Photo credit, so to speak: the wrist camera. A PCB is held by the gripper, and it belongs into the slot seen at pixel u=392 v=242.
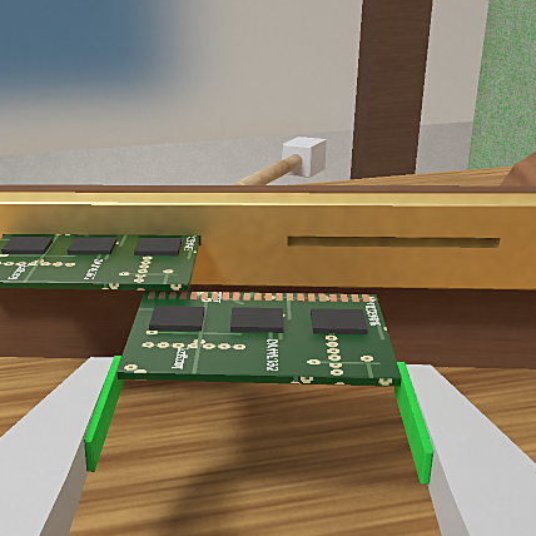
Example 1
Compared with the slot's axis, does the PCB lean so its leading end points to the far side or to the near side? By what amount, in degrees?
0 deg
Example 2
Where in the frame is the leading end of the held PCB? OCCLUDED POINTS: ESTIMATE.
[258, 296]
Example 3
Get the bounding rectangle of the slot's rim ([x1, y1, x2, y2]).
[287, 236, 500, 248]
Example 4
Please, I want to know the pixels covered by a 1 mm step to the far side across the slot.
4.4
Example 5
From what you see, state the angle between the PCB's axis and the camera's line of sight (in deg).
22
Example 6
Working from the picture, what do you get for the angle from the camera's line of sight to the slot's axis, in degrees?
20
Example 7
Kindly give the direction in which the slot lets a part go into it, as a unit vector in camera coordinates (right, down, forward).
[0.10, -0.44, 0.89]
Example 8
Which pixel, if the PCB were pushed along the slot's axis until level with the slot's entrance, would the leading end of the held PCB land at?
[259, 251]
